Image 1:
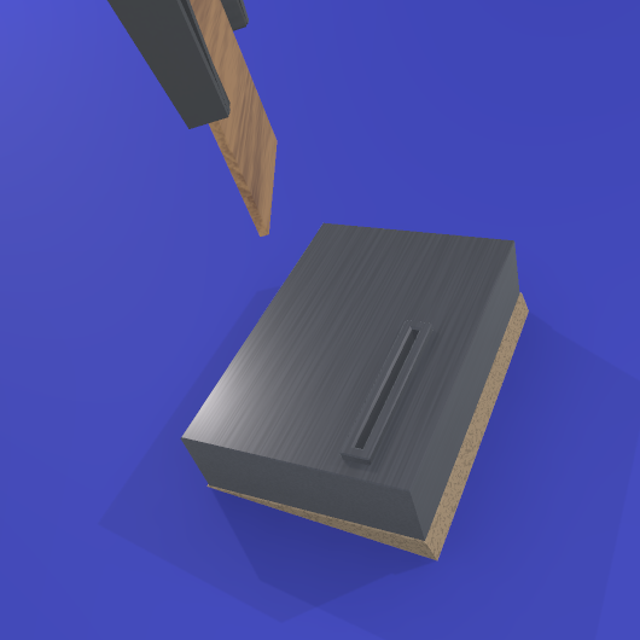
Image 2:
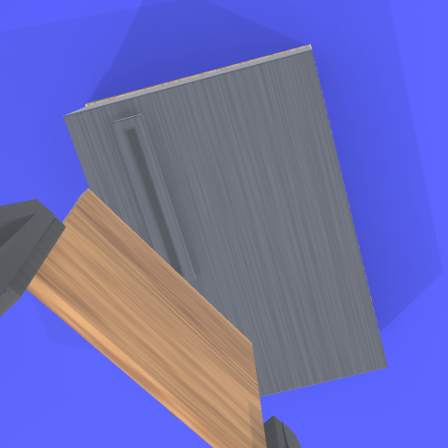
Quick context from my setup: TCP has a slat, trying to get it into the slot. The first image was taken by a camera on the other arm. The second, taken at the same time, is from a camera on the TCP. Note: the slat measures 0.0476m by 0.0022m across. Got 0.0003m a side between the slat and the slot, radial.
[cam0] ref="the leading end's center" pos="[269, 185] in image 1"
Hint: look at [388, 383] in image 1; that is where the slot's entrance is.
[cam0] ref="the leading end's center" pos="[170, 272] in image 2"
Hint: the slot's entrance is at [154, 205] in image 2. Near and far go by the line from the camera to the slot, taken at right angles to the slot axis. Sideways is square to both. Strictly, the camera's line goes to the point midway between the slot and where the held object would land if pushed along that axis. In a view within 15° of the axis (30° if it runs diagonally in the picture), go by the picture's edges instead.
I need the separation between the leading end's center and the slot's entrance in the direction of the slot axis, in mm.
72.1

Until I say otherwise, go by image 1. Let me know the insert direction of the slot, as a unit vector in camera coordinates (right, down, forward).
[0.19, 0.70, 0.69]

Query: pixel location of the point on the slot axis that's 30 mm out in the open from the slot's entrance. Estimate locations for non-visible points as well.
[368, 313]

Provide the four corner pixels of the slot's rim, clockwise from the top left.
[411, 327], [419, 328], [362, 447], [353, 445]

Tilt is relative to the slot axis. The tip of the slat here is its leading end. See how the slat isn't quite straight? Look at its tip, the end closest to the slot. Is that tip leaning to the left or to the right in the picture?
Right

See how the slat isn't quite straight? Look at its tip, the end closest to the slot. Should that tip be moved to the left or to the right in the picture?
Left

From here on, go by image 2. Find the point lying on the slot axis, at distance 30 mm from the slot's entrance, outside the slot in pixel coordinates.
[133, 234]

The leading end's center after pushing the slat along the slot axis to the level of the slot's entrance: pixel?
[208, 191]

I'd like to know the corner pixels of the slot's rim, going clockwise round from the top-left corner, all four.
[125, 131], [133, 128], [182, 274], [173, 276]

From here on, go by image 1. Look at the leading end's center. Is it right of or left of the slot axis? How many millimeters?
14.3 mm left

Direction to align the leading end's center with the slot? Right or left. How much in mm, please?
14.3 mm right

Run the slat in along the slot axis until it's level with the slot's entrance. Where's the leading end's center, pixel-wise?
[336, 375]

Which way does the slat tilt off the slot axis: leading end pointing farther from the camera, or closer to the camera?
closer

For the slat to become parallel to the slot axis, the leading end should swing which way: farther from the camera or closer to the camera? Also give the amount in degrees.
6 degrees farther

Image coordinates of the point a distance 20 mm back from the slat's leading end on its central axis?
[238, 112]

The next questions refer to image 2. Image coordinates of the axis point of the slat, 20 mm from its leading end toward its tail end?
[165, 312]

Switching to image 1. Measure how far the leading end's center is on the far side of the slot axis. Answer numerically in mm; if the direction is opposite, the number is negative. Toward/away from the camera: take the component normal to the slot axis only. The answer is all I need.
10.3

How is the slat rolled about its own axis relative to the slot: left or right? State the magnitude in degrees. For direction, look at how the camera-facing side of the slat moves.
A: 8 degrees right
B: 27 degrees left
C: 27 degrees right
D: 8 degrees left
C

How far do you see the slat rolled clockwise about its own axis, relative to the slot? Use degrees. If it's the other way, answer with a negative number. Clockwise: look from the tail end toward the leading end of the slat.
-27

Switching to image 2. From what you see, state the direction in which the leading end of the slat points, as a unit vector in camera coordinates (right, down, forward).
[-0.12, -0.33, 0.94]

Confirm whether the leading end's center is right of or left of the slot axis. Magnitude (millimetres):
12.0 mm right

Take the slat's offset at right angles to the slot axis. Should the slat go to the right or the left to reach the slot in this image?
The left
